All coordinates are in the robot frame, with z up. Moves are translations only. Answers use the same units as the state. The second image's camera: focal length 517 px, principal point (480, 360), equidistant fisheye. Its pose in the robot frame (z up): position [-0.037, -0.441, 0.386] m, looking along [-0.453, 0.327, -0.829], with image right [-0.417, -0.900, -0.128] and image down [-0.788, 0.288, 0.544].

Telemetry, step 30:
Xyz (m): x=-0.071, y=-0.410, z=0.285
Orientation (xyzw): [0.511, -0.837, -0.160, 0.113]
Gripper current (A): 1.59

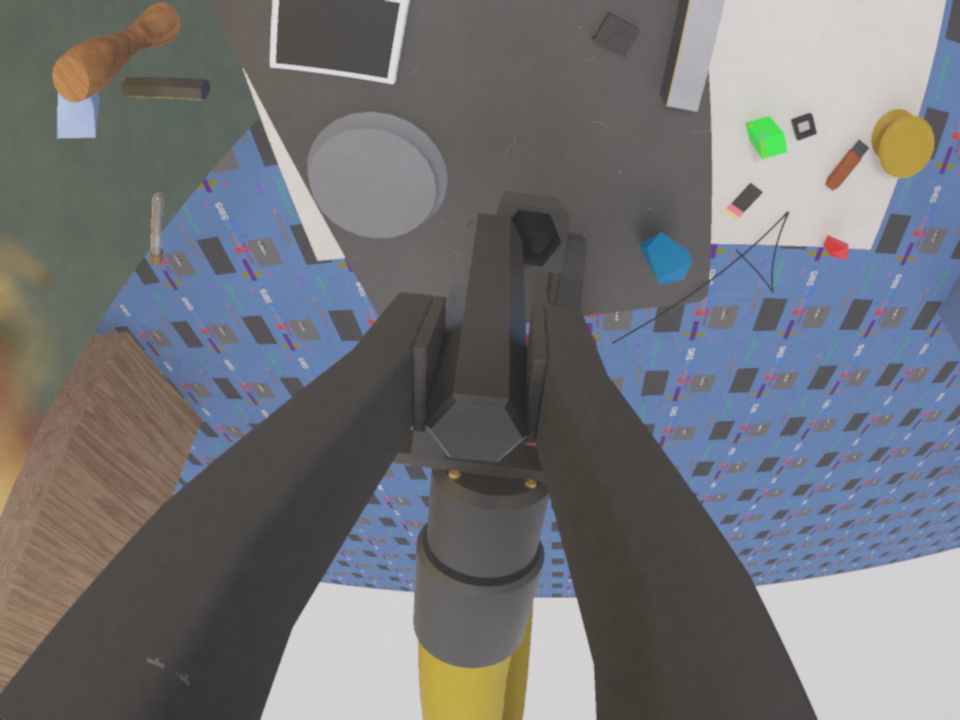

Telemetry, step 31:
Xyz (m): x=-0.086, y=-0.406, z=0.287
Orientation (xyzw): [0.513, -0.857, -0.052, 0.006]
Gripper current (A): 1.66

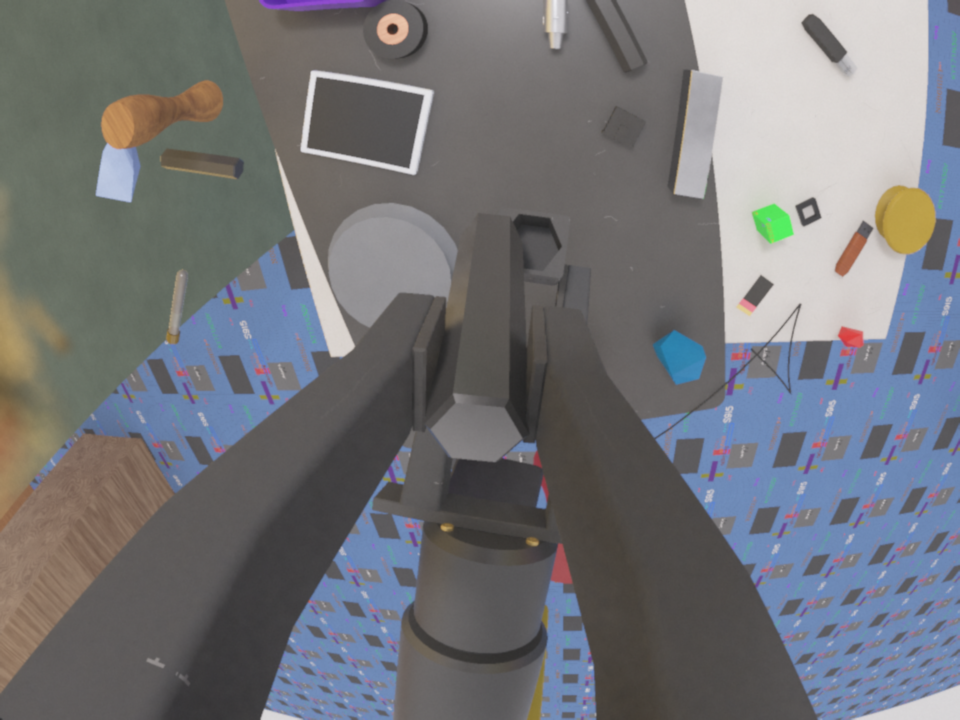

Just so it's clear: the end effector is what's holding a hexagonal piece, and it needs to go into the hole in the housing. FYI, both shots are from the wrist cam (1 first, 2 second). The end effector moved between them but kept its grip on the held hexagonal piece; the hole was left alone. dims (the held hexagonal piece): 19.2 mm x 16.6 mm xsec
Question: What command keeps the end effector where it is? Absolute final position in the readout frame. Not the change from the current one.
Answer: x=-0.086, y=-0.406, z=0.287

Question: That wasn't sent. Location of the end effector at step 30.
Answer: x=-0.071, y=-0.410, z=0.285
